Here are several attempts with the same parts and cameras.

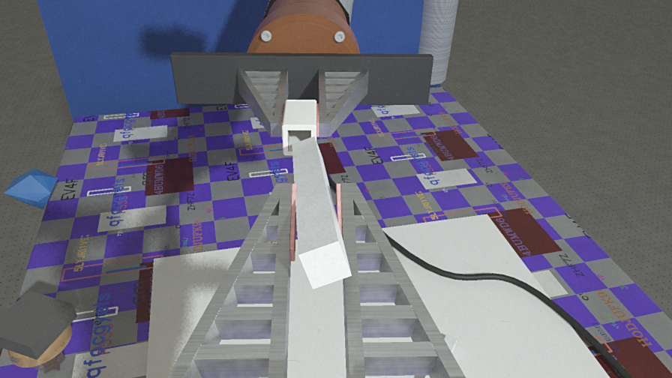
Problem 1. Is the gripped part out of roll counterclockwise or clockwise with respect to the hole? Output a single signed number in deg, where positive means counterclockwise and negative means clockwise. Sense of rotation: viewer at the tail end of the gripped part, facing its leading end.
+19
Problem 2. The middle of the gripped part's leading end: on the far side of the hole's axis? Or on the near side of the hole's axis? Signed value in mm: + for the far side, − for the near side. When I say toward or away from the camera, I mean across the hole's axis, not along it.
-0.5
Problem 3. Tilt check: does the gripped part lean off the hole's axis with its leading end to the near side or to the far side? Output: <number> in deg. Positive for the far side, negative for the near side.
+11
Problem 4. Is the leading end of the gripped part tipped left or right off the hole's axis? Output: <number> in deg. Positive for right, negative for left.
-3
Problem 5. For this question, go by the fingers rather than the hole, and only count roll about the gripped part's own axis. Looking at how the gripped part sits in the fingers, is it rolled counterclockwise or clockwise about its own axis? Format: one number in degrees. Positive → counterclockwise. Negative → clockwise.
+20

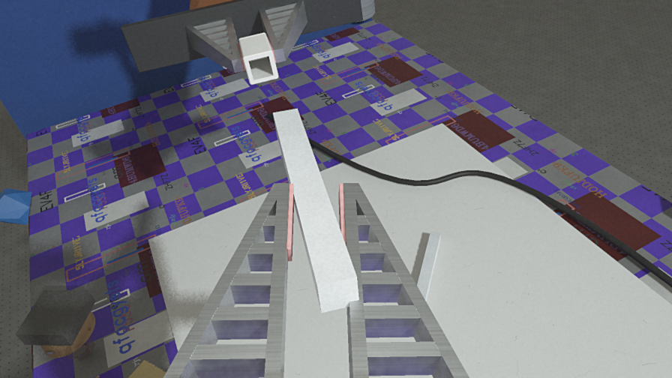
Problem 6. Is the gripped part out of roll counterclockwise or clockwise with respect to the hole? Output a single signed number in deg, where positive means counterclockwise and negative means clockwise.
-4
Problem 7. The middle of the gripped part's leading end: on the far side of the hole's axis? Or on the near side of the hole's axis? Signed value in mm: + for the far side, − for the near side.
+2.2
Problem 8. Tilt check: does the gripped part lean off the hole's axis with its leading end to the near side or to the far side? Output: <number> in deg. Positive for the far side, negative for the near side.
0
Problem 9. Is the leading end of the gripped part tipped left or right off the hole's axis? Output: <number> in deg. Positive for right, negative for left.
+1
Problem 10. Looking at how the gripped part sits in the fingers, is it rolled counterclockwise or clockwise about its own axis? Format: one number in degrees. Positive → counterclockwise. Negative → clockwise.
+6

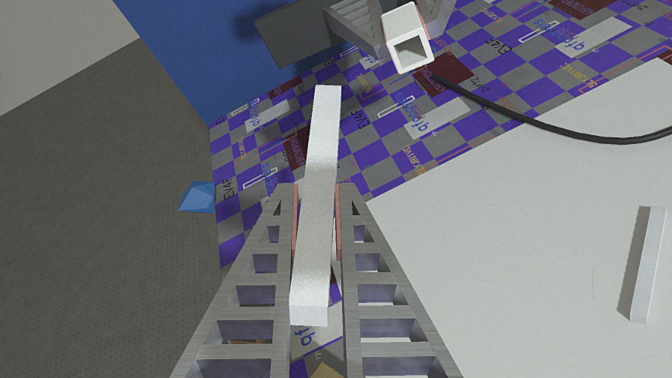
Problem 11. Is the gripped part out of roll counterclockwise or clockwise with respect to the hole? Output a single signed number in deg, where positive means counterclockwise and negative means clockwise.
-26
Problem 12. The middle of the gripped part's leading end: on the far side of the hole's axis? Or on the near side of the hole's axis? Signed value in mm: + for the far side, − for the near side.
+9.9
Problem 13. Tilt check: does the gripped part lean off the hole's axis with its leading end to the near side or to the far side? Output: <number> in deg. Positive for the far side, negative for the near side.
-7
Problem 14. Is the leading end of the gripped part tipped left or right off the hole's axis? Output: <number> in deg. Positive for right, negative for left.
+3
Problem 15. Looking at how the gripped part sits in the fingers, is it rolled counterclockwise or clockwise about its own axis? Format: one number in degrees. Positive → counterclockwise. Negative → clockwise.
+1
